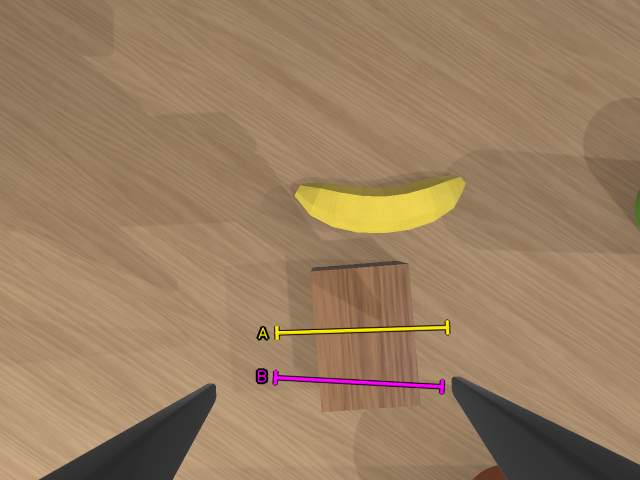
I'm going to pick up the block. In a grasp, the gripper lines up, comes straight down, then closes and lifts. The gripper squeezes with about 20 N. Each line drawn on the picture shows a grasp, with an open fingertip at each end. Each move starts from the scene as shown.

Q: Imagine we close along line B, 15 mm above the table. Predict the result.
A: It's held firmly, and lifts cleanly.

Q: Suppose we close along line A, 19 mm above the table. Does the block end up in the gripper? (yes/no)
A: yes
